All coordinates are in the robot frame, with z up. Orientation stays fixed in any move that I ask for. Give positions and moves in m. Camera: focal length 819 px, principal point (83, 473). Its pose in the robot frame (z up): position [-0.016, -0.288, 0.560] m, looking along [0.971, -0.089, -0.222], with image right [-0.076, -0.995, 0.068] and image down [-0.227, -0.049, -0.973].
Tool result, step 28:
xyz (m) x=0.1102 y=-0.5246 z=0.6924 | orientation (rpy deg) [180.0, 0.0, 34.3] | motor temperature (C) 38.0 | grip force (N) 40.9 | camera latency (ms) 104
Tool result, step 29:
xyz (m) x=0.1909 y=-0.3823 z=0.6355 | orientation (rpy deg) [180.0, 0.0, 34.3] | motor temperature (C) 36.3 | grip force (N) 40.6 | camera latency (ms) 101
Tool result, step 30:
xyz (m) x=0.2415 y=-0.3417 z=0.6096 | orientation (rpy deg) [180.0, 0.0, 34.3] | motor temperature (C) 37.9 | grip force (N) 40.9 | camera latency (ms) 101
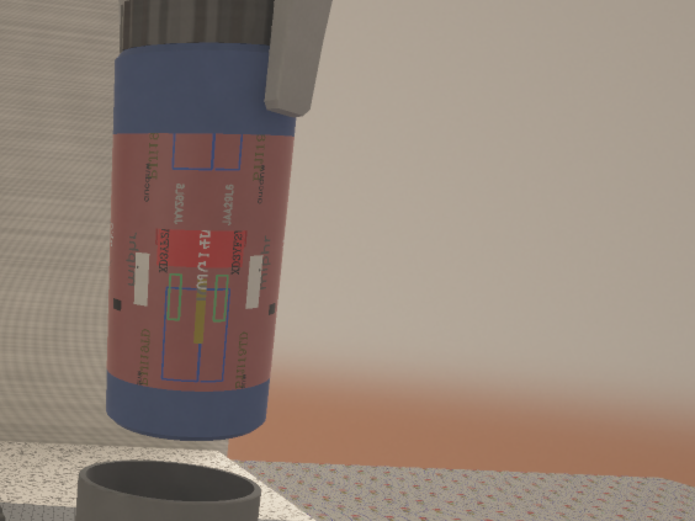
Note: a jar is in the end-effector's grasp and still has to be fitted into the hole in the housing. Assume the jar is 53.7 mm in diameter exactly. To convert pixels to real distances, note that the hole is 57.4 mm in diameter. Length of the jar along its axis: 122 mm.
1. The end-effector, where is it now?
x=0.2415 y=-0.3417 z=0.6096

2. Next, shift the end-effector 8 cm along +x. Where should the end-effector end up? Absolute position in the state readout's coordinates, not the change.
x=0.3215 y=-0.3417 z=0.6096

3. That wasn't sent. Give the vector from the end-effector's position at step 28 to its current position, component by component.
x=0.1313 y=0.1829 z=-0.0828
